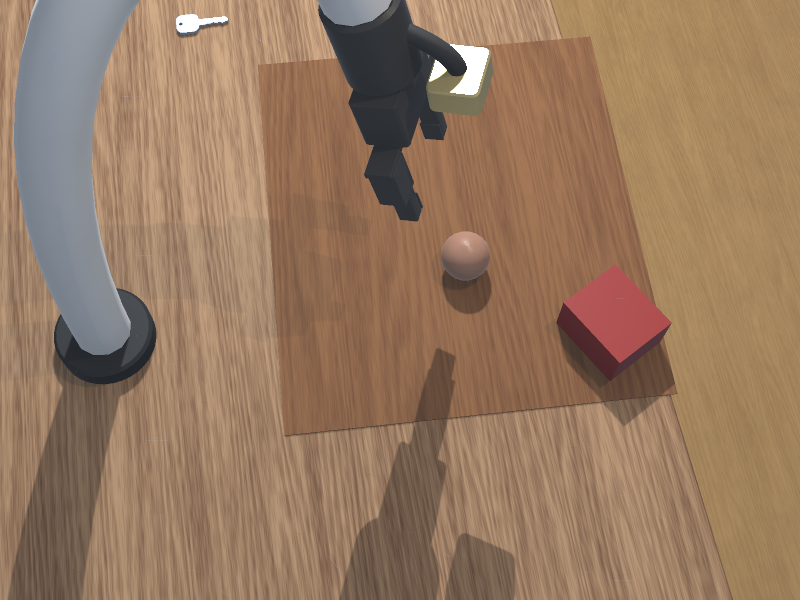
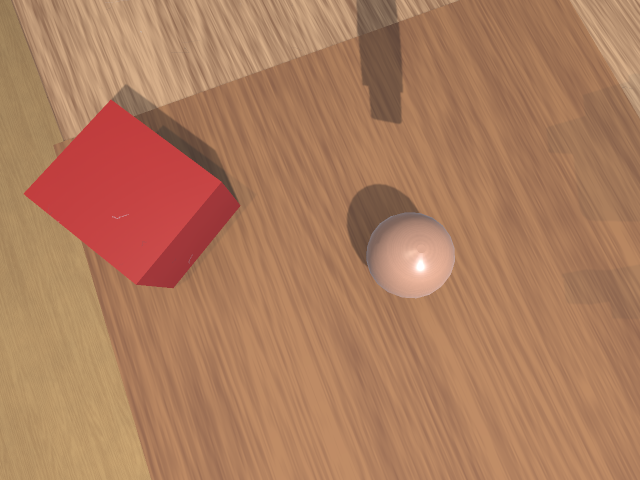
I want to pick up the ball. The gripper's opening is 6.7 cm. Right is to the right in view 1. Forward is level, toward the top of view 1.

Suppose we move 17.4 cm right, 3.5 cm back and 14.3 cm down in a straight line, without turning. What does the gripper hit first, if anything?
The block
